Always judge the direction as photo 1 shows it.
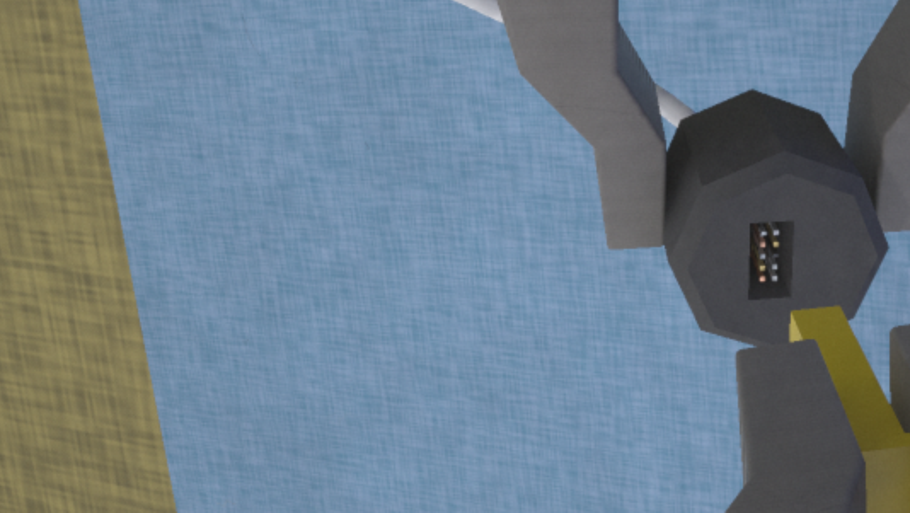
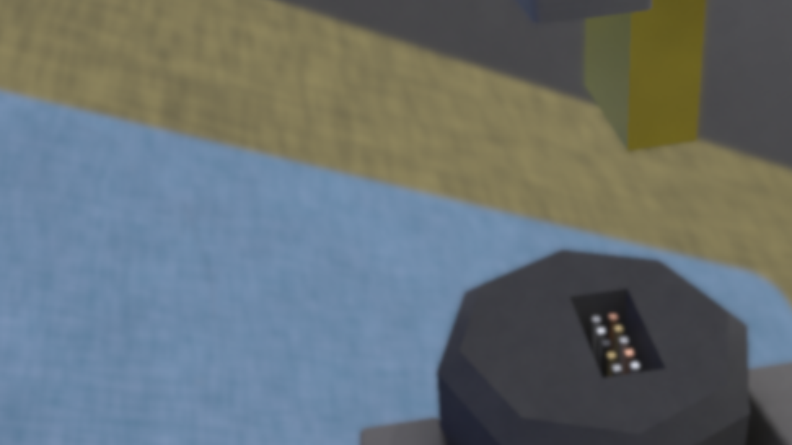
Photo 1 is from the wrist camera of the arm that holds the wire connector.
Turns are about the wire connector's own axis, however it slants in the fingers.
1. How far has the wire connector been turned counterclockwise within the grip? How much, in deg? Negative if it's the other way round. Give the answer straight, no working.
-3

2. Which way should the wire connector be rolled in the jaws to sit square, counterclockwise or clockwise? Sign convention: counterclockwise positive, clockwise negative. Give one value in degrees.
+3

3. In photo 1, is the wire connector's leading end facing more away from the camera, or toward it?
Away
